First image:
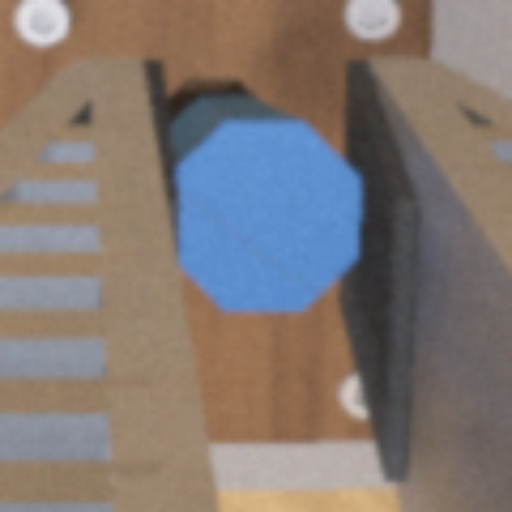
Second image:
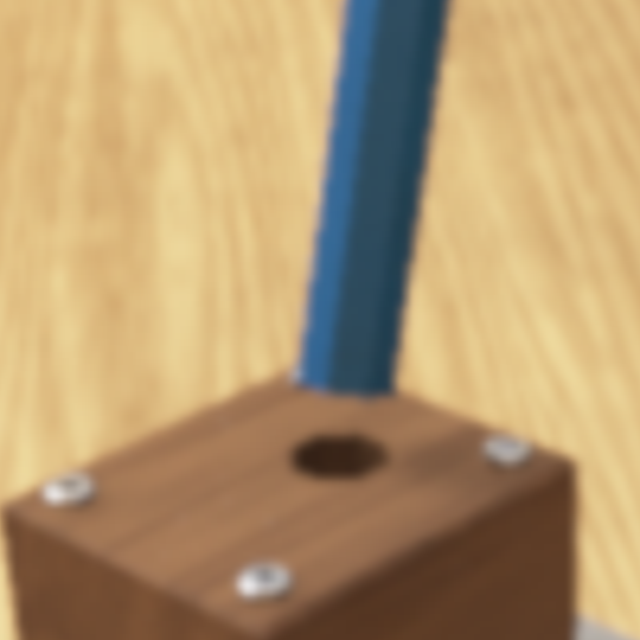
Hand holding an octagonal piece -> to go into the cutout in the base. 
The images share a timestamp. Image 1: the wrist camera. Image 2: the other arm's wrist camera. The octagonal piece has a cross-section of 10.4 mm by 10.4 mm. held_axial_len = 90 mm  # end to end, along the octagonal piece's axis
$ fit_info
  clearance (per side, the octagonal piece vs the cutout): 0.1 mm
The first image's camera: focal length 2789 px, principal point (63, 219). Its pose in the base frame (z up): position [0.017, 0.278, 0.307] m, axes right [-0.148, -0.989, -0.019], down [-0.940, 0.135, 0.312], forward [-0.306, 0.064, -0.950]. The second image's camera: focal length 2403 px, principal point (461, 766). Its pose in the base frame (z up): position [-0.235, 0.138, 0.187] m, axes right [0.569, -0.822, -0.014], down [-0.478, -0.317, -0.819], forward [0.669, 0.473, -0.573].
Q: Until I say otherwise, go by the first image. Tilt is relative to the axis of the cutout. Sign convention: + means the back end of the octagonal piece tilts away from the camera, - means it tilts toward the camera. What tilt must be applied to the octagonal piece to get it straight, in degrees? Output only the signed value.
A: +15
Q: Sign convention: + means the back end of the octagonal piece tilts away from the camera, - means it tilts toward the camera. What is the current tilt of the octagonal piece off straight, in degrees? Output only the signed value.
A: -15
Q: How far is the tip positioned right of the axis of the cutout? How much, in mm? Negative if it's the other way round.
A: 0.9
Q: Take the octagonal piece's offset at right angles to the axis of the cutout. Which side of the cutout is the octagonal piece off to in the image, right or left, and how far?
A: Right, 0.9 mm
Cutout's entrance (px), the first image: (212, 135)
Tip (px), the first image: (224, 156)
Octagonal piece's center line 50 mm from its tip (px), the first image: (242, 182)
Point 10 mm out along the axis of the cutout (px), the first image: (216, 168)
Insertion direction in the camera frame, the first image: [0.02, -0.31, 0.95]
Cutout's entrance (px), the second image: (339, 456)
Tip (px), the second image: (345, 383)
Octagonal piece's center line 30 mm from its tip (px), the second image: (385, 92)
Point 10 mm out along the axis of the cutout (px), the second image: (335, 371)
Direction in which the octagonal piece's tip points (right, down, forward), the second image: [-0.15, 0.91, 0.39]
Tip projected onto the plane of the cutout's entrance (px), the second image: (349, 456)
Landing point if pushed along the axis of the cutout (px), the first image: (221, 128)
